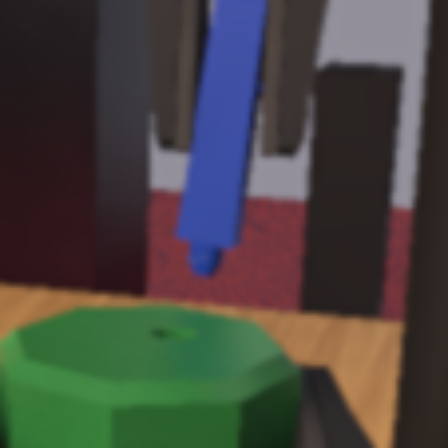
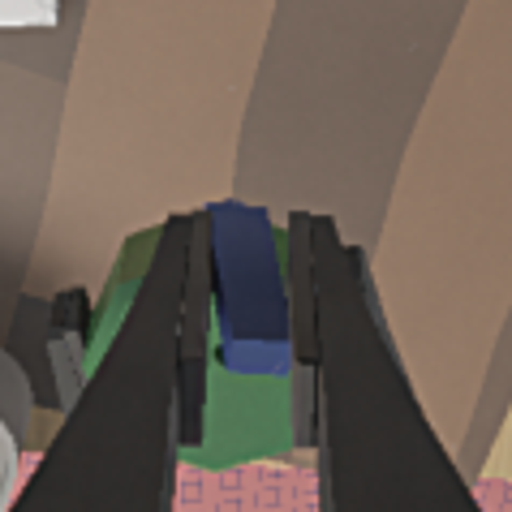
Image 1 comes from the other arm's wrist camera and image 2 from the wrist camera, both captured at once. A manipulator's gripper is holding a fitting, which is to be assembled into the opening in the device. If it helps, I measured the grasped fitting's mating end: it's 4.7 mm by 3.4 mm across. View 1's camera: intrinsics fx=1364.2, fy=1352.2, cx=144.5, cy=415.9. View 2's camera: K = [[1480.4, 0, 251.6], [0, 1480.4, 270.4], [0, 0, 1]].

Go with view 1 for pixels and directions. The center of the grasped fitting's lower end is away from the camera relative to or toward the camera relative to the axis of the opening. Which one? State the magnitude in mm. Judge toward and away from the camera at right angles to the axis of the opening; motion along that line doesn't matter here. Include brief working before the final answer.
View 1: tip at (203, 274), opening at (173, 333)
View 2: tip at (230, 206), opening at (232, 354)
Let g be the gap along the axis, d the offset away from view 1's camera, and s the offset to the right in view 1
s ≈ 3.6 mm
In view 1 it looks 8.3 mm out along the axis: 0.96 g + 0.29 d = 8.3
In view 2 it looks -19.0 mm out along the axis: 0.54 g - 0.83 d - 0.16 s = -19.0
Solving: g = 1.6 mm, d = 23.3 mm
Answer: away, 23.3 mm

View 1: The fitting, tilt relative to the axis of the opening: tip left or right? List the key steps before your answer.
Tip at (203, 274)
30 mm back along its center line: (237, 52)
If it were straight, that would be at (212, 50)
The difference has a component of 24.3 px right
At about 7.74 px/mm, that's 24.3 / 7.74 = 3.1 mm
Its tail end leans asin(3.1 / 30) = 6° that way, so its tip points left
Answer: left

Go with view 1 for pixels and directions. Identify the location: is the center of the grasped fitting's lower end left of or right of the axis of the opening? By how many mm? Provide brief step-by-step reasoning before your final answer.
Tip at (203, 274), opening at (173, 333)
Gap along the axis ≈ 1.6 mm
Pushed straight in, it lands at (203, 285)
Its miss has a component of 27.6 px right
Scale that way ≈ 7.74 px/mm
Offset = 27.6 / 7.74 = 3.6 mm
Answer: right, 3.6 mm

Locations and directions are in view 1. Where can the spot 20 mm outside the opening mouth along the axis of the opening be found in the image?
(179, 169)

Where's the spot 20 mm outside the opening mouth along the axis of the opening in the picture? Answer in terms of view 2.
(230, 440)

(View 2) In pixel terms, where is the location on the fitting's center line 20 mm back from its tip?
(245, 280)

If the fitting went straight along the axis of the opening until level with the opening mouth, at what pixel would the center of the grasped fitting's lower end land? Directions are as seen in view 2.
(231, 200)

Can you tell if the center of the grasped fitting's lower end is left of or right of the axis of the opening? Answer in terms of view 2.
left
